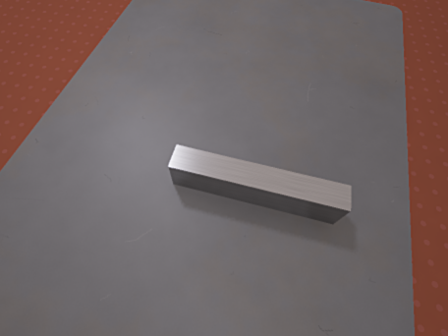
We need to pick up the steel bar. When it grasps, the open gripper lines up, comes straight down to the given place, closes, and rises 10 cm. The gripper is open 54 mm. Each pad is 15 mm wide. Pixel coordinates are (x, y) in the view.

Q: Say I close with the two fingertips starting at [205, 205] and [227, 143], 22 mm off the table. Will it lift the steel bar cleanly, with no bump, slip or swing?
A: Yes.
